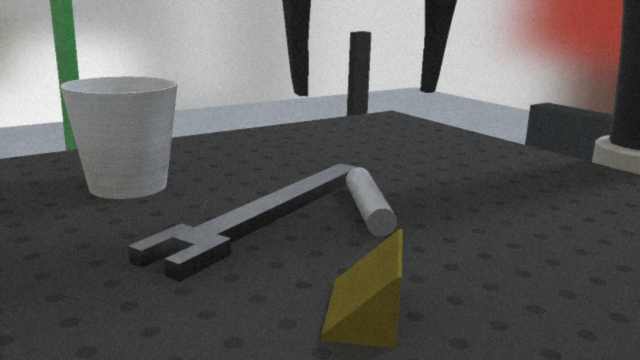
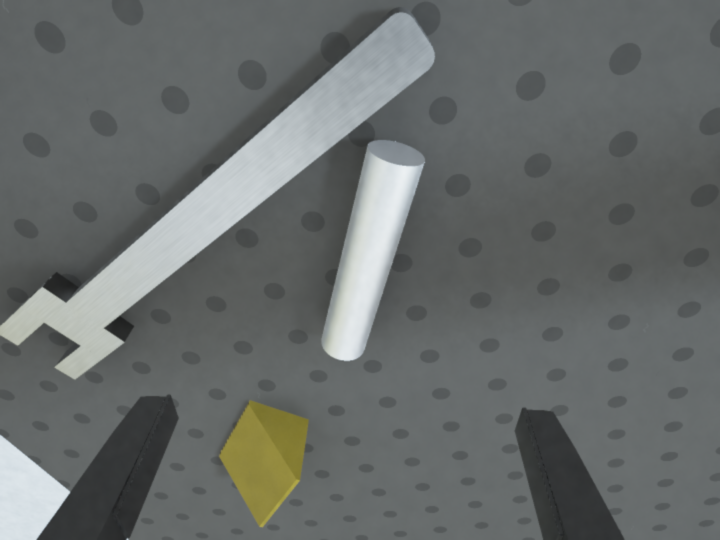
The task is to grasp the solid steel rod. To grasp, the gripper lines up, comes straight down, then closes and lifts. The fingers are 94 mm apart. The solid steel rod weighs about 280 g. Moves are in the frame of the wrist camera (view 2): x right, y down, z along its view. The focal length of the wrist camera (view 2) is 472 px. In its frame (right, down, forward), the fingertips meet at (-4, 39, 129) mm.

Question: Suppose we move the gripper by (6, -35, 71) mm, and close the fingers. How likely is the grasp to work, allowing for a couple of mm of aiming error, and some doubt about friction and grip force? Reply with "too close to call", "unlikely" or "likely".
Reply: too close to call
